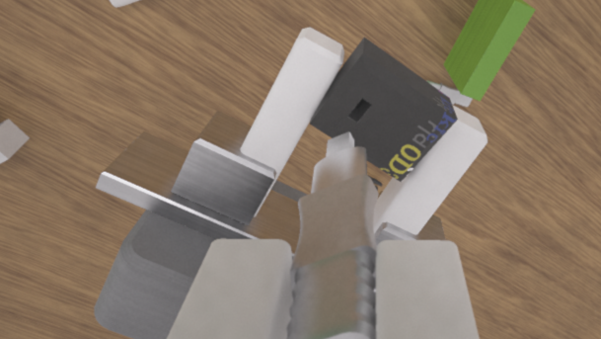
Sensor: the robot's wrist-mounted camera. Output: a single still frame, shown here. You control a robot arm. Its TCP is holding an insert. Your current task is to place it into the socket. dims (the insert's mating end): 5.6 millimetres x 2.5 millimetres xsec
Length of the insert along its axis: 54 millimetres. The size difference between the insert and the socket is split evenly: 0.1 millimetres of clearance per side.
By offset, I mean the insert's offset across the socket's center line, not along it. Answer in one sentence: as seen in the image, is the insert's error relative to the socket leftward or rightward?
Its error is leftward.
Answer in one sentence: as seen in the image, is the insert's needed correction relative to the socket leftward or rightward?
Its needed correction is rightward.
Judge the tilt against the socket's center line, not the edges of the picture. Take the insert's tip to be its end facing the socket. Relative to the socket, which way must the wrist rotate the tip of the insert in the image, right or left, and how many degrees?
Right, 2 degrees
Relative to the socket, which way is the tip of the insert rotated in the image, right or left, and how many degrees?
Left, 2 degrees
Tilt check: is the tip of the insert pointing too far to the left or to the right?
left
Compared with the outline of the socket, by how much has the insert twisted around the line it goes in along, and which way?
Clockwise, 30°.
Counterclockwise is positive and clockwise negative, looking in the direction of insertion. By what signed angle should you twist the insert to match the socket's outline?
+30°
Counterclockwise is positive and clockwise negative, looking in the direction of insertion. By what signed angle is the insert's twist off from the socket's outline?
-30°
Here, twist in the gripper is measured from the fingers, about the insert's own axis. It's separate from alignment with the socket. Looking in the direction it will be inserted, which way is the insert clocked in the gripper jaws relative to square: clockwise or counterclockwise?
Counterclockwise
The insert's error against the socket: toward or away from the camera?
Away
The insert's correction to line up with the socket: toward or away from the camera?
Toward
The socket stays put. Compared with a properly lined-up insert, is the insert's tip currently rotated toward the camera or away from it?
The tip is rotated 2° toward the camera.
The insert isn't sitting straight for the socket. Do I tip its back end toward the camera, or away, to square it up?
Toward
